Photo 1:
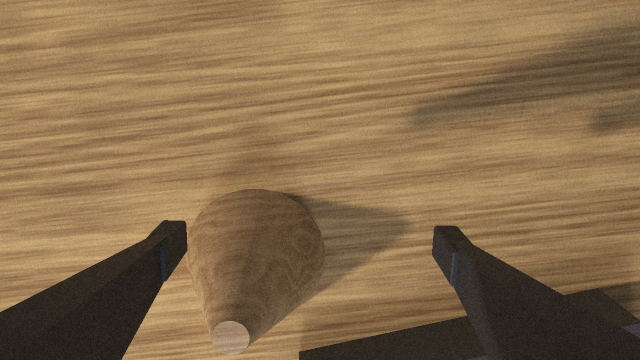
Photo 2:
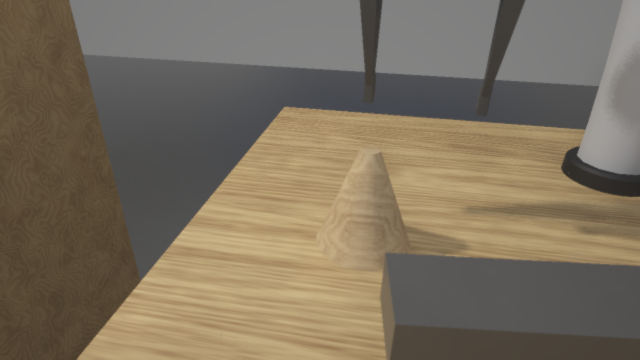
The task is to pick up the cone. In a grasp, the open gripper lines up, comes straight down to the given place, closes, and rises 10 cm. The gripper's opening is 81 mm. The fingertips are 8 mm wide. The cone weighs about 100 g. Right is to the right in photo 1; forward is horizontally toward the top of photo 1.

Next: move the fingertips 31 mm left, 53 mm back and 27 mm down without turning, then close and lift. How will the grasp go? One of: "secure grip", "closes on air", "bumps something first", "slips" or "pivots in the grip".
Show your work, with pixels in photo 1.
Open fingertips: (135, 336) and (334, 339)
Their height above the table: 79 mm
Way in: clear.
The fingers overlap it by 5 mm from their tips.
Width at the pads: 17 mm
Once gripped, the pads press on it about 20° from head-on.
Weight: about 100 g
Center of mass: (249, 275), 3 mm horizontally from the middle of where it's gripped
The pads can hold that.
Answer: secure grip
